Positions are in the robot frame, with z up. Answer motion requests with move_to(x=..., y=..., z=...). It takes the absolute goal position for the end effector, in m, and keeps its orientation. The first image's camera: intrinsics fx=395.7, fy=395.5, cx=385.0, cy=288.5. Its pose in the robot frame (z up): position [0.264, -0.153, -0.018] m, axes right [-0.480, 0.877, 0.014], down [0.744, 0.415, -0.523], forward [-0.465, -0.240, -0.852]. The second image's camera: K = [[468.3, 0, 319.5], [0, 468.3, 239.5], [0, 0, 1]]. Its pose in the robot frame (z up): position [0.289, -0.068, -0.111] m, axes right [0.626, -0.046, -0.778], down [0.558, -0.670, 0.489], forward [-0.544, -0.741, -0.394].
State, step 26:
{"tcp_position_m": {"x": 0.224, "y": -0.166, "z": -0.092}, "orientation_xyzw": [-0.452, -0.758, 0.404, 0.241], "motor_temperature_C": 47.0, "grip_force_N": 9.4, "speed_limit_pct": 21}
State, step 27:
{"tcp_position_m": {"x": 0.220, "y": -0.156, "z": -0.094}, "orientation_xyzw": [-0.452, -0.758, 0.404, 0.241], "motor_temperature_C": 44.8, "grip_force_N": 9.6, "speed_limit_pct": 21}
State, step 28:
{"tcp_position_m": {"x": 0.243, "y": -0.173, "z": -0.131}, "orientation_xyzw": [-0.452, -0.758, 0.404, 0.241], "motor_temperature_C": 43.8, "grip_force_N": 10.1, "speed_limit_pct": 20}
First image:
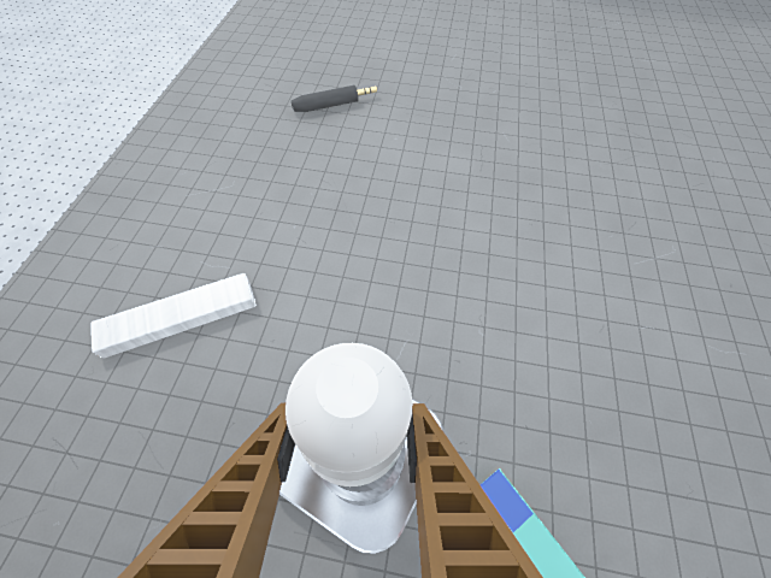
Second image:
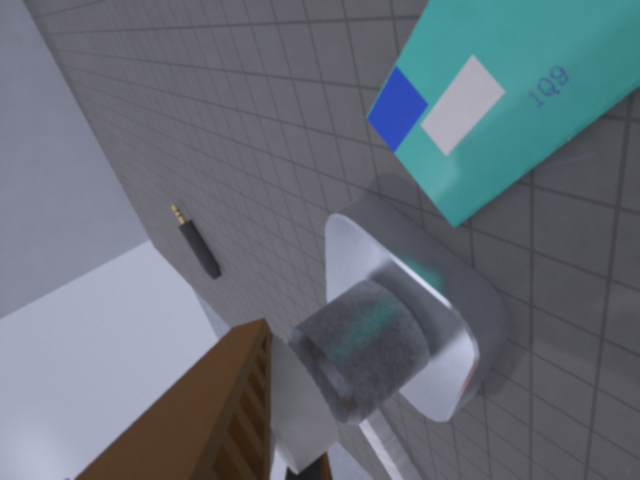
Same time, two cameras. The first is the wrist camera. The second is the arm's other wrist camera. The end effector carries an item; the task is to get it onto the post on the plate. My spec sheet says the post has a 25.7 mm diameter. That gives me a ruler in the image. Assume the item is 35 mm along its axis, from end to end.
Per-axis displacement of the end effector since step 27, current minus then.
{"x": 0.023, "y": -0.017, "z": -0.037}

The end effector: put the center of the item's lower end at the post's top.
move_to(x=0.246, y=-0.169, z=-0.133)
